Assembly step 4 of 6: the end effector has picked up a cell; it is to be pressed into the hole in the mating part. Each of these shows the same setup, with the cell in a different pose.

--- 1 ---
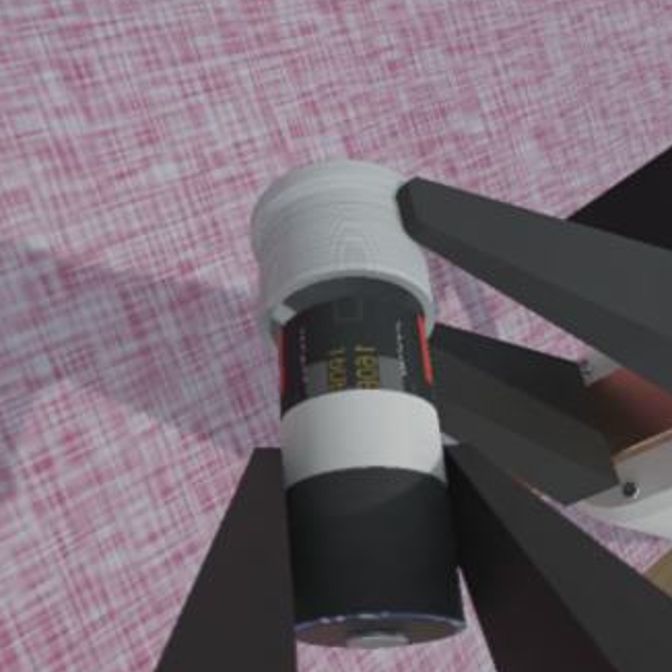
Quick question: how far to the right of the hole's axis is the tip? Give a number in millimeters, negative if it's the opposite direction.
0.6
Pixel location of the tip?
(350, 335)
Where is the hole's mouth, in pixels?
(346, 326)
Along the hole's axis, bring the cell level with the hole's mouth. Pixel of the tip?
(349, 317)
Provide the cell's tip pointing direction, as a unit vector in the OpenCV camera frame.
[-0.02, -0.85, 0.53]
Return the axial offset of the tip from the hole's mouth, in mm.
4.0

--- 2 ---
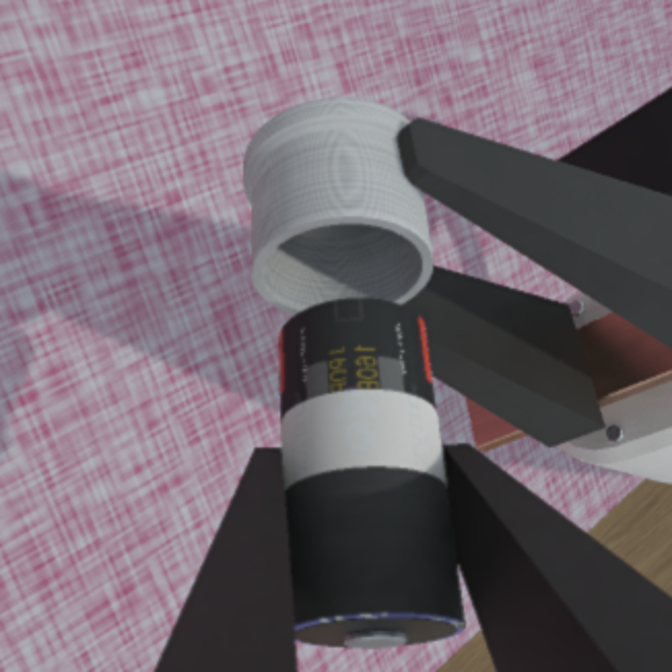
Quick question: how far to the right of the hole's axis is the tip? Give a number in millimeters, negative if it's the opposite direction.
0.8
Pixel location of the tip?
(351, 335)
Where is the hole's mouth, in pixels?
(342, 273)
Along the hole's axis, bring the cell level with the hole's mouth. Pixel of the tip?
(347, 290)
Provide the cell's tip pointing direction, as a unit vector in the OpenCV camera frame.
[-0.02, -0.85, 0.53]
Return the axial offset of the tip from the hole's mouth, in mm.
9.6
